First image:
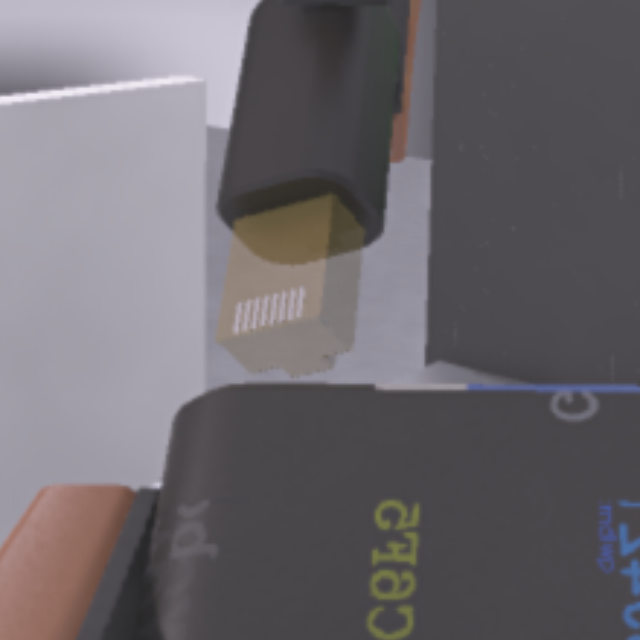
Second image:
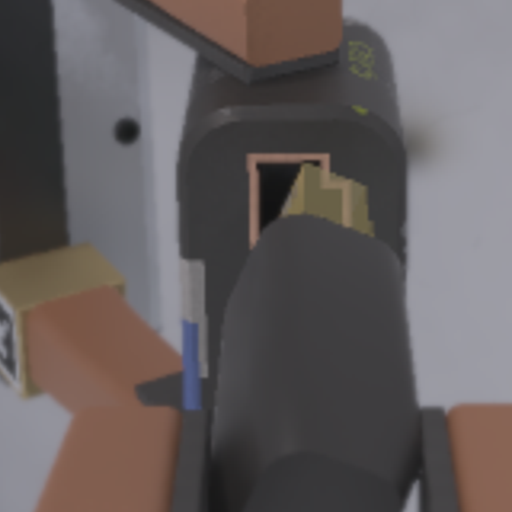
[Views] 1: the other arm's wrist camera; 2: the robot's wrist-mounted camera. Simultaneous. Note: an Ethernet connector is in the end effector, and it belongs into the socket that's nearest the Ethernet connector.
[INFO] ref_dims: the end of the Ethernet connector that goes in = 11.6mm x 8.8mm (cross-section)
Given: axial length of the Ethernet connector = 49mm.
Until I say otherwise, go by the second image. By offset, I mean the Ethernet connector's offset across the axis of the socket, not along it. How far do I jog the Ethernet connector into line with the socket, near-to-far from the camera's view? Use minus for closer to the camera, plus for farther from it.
+5 mm
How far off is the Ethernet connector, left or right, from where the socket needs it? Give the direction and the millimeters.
2 mm right
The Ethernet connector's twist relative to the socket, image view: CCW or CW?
CW
